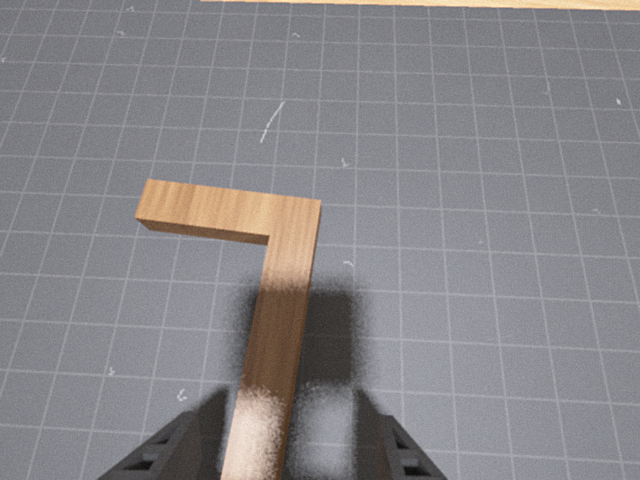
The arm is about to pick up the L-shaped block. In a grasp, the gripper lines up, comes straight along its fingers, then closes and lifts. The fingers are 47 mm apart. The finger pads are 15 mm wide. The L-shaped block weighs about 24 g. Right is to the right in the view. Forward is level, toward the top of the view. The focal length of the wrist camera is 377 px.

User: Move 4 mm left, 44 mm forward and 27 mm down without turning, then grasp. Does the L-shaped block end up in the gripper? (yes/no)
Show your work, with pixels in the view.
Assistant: Open fingertips: (225, 292) and (351, 294)
Their height above the table: 15 mm
Way in: clear.
The fingers overlap it by 4 mm from their tips.
Width at the pads: 18 mm
Once gripped, the pads press on it about 10° from head-on.
Weight: about 24 g
Center of mass: (253, 283)
The pads can hold that.
Answer: yes

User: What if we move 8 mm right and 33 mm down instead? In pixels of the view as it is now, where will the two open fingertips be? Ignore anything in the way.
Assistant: (252, 421) and (387, 424)

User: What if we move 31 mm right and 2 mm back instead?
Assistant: (314, 445) and (494, 448)
